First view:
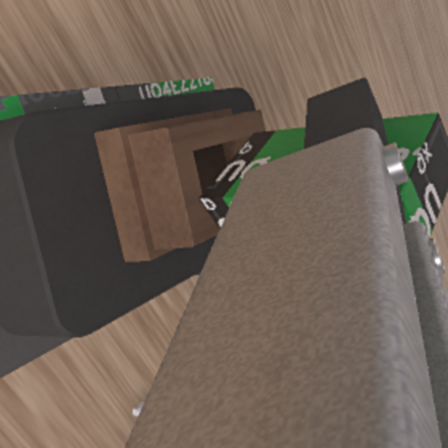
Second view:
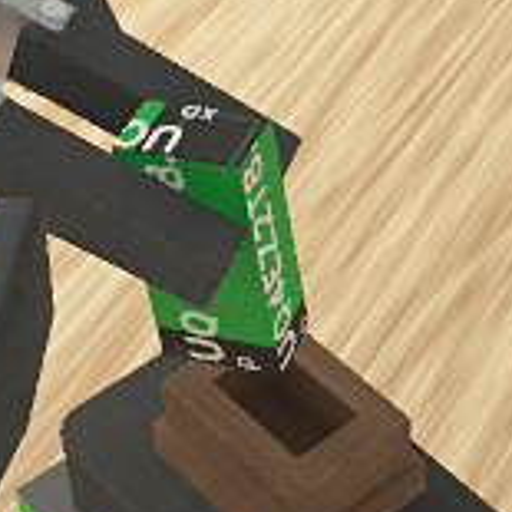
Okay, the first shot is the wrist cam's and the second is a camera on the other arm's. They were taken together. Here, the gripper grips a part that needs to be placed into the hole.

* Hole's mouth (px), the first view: [231, 170]
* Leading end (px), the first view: [240, 185]
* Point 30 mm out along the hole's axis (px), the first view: [335, 155]
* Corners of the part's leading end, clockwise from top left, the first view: [252, 132], [277, 174], [227, 242], [197, 198]
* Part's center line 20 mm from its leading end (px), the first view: [311, 182]
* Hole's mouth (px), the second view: [284, 398]
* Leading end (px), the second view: [236, 340]
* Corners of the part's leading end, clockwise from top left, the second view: [194, 305], [309, 326], [281, 378], [163, 355]
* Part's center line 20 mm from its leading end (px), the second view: [218, 257]
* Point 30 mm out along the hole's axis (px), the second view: [276, 280]
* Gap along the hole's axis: 0.0094 m
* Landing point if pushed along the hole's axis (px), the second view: [240, 376]
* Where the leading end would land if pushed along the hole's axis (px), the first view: [209, 189]
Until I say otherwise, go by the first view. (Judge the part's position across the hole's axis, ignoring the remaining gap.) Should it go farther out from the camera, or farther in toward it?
Farther out from the camera, 9.0 mm.
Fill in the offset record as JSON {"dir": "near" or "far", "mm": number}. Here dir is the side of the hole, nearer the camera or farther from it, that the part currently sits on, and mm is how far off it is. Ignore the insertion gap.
{"dir": "near", "mm": 9.0}
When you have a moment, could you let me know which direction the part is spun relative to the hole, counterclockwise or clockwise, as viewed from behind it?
Counterclockwise
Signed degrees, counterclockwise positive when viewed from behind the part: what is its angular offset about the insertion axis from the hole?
+28
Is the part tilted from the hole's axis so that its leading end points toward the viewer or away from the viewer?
Away
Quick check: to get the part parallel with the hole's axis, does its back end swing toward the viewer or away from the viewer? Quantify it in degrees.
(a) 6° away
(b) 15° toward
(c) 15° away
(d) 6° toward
a
